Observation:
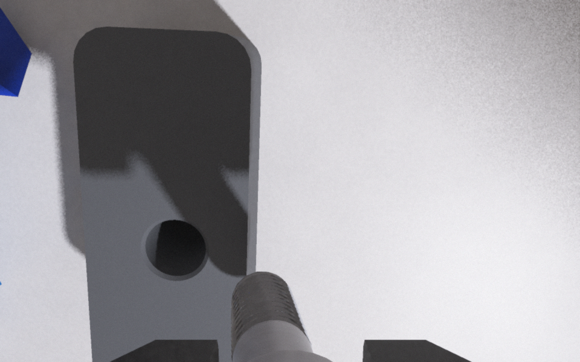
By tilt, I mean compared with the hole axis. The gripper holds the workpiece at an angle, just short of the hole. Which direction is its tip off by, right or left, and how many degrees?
Left, 4 degrees

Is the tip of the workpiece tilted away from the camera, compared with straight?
Yes

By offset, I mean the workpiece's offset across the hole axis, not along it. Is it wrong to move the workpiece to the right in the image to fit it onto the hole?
Yes

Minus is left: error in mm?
16.3 mm

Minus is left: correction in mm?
-16.3 mm
